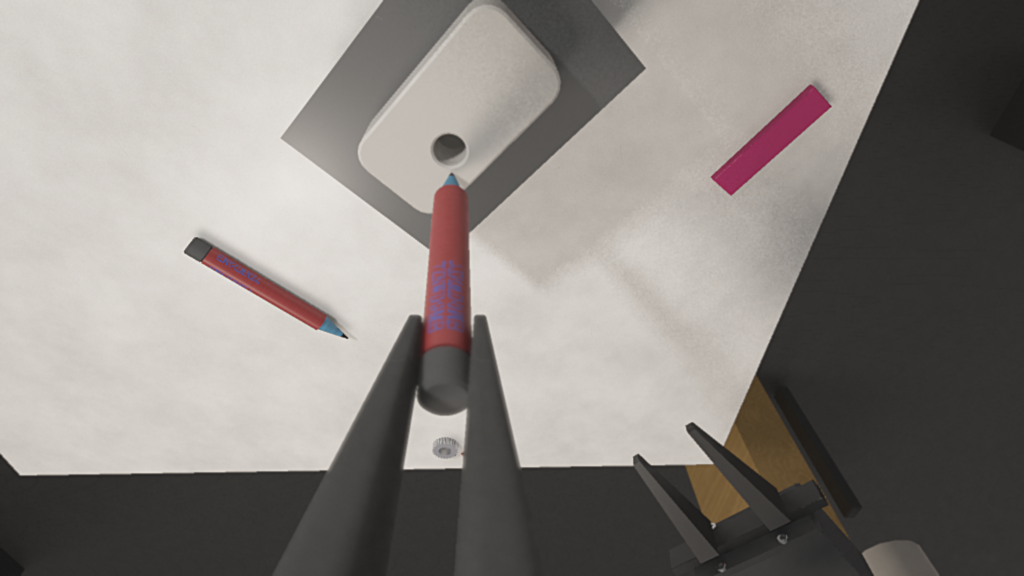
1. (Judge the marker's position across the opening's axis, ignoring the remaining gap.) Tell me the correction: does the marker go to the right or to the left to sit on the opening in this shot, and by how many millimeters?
To the left, 2.1 millimeters

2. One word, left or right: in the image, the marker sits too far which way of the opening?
right

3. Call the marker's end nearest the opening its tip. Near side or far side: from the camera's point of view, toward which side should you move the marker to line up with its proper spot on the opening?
Near side

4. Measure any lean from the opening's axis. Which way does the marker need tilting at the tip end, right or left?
Right
